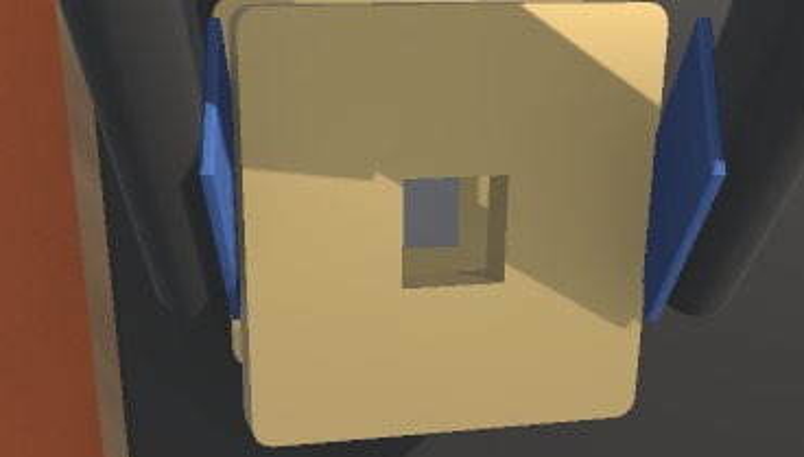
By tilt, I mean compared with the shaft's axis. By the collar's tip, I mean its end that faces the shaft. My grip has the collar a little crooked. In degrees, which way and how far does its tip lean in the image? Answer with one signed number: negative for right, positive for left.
8°
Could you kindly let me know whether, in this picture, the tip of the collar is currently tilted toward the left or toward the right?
The tip is tilted toward the left.
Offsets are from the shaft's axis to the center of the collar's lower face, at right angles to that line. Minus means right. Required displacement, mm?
1 mm
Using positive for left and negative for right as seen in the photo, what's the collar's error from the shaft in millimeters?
-1 mm
